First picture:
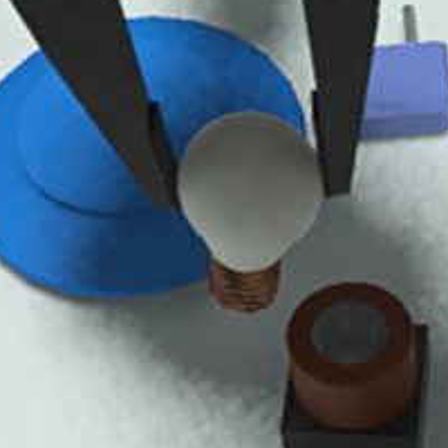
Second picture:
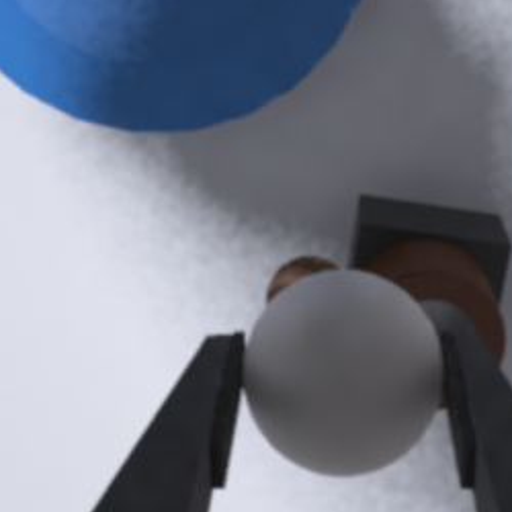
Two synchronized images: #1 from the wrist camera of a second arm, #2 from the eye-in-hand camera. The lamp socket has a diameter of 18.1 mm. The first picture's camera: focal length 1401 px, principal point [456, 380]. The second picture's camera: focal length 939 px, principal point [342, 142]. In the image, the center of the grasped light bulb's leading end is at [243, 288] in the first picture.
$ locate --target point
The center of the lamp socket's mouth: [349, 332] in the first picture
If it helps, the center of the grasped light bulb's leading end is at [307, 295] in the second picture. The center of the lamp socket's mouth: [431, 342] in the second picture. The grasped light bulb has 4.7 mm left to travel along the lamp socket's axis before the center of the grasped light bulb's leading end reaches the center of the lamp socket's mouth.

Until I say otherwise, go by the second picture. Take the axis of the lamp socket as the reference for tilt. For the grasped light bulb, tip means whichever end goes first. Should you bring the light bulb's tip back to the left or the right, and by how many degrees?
The right, 11°

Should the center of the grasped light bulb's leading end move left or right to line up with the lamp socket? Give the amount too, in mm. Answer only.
23.6 mm right

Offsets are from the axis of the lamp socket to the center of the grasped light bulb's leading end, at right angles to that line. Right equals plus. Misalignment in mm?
-23.6 mm

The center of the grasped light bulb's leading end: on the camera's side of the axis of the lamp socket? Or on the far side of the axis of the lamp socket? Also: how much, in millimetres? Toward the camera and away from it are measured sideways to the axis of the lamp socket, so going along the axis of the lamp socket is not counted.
13.8 mm to the camera's side

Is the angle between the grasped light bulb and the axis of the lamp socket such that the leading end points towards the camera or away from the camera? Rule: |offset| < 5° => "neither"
neither

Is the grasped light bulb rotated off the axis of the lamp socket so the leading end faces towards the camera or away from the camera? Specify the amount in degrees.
1° away
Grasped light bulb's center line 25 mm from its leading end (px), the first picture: [248, 218]
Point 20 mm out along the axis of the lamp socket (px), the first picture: [342, 282]
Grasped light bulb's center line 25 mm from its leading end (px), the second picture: [330, 343]
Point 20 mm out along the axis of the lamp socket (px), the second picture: [441, 388]
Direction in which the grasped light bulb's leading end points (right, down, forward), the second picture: [-0.19, -0.17, 0.97]
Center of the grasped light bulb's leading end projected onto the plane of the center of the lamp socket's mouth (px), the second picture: [308, 286]
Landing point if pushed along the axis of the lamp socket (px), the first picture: [245, 299]
